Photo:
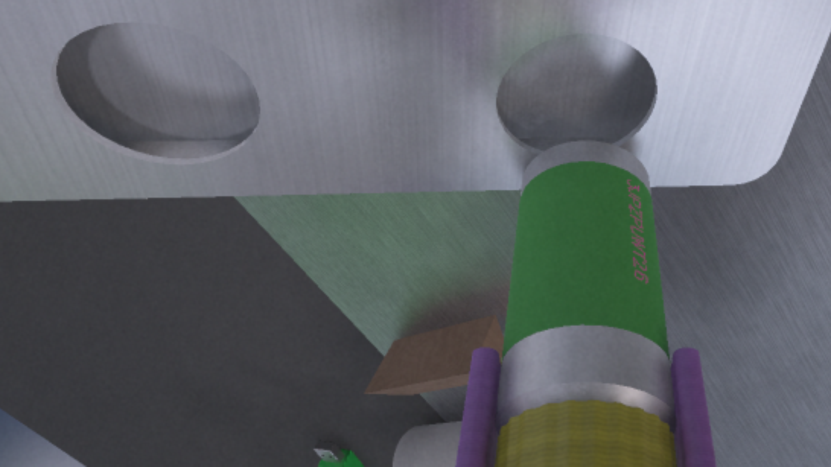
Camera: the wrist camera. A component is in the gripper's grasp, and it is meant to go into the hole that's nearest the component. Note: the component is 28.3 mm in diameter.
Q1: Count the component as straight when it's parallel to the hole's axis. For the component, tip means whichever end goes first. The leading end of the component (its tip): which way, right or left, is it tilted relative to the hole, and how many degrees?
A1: Right, 8°
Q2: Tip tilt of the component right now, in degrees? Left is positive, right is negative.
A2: -8°
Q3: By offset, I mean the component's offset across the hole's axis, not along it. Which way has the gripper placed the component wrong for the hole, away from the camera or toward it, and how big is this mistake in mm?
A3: Away from the camera, 22 mm.
